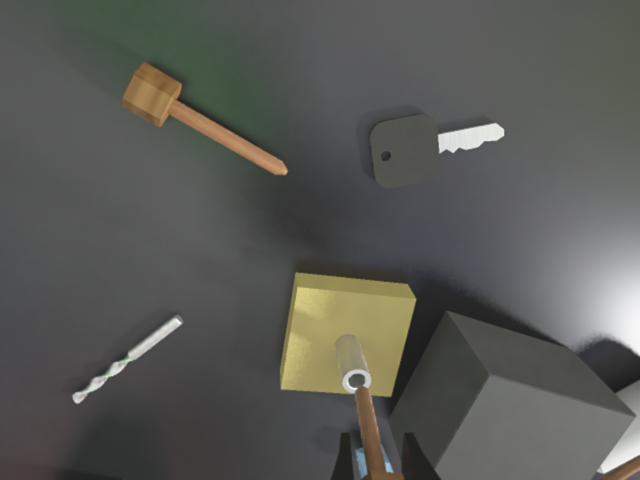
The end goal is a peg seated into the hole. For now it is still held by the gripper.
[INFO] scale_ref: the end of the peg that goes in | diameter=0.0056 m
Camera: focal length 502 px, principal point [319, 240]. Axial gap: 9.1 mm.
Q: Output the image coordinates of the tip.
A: [361, 387]
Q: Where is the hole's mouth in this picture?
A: [356, 381]
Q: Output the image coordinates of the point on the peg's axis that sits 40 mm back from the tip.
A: [377, 472]
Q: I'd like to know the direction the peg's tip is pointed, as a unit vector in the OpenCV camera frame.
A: [-0.03, -0.33, 0.94]
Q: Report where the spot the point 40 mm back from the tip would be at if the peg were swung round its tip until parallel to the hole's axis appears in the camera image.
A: [386, 476]
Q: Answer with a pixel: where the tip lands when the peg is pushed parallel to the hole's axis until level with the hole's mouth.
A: [357, 372]
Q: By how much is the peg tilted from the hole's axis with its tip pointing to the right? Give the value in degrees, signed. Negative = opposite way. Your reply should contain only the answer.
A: 3
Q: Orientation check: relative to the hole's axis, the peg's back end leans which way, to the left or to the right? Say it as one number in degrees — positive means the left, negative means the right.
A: 3
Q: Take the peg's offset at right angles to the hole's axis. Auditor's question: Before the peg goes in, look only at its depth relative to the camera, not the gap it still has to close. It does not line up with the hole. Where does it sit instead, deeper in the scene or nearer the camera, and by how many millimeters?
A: Nearer the camera, 4 mm
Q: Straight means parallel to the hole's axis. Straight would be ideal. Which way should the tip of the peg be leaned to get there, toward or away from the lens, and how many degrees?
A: Toward the lens, 3°
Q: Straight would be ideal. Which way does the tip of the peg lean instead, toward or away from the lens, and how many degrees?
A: Away from the lens, 3°
